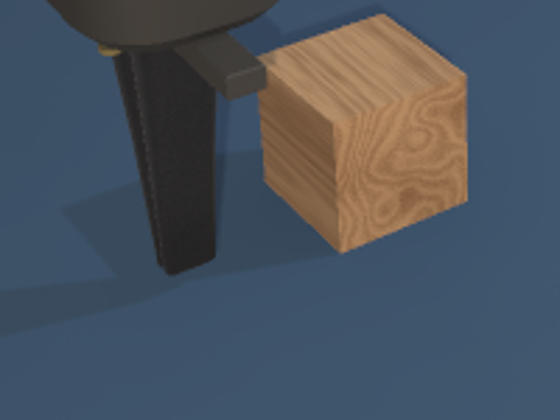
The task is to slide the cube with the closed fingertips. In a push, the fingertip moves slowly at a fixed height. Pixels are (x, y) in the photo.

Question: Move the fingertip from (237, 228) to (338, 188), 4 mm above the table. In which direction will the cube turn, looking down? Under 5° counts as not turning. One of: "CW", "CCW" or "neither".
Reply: neither

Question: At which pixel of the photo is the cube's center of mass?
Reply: (362, 129)

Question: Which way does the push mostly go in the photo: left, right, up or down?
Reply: right
